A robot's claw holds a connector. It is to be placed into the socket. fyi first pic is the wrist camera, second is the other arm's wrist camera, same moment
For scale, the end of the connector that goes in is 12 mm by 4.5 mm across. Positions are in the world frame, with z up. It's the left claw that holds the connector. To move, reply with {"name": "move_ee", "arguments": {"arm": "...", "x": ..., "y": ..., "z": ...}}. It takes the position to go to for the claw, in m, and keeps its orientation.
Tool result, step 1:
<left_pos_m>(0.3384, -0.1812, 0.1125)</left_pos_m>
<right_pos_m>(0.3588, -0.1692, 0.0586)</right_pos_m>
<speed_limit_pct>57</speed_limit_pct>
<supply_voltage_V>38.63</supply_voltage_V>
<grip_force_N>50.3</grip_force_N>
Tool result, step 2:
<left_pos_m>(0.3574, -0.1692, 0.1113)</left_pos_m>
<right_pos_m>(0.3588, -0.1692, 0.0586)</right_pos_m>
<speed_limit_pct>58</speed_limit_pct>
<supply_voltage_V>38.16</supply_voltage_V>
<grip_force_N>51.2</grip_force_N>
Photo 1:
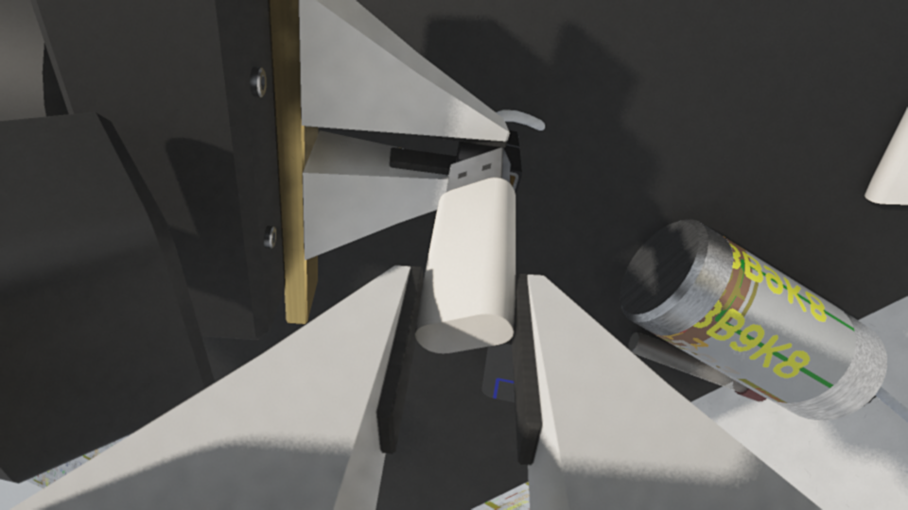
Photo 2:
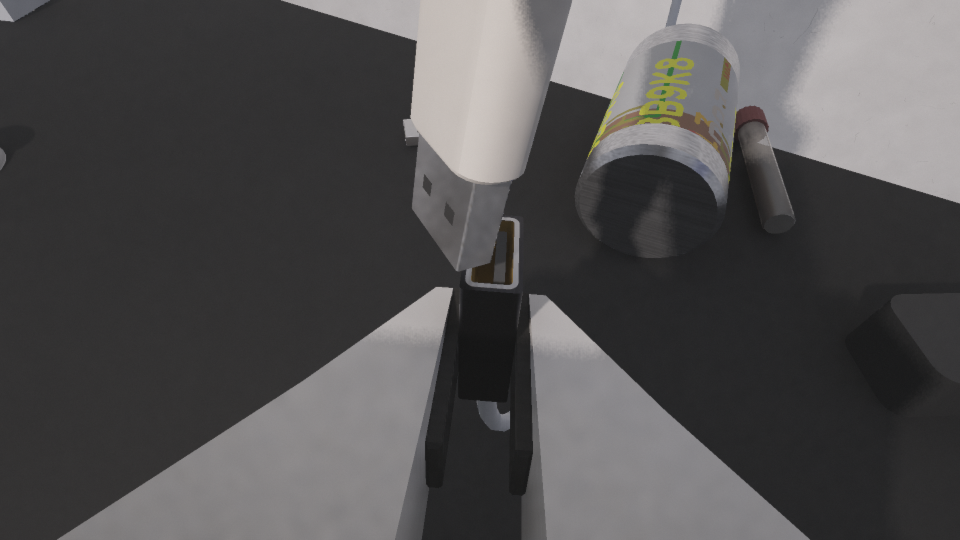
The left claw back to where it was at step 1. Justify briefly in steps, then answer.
Now at (0.3574, -0.1692, 0.1113)
Move by (-0.0190, -0.0120, 0.0012)
x: 0.3574 - 0.0190 = 0.3384
y: -0.1692 - 0.0120 = -0.1812
z: 0.1113 + 0.0012 = 0.1125
Answer: {"name": "move_ee", "arguments": {"arm": "left", "x": 0.3384, "y": -0.1812, "z": 0.1125}}
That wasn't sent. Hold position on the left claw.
{"name": "move_ee", "arguments": {"arm": "left", "x": 0.3574, "y": -0.1692, "z": 0.1113}}
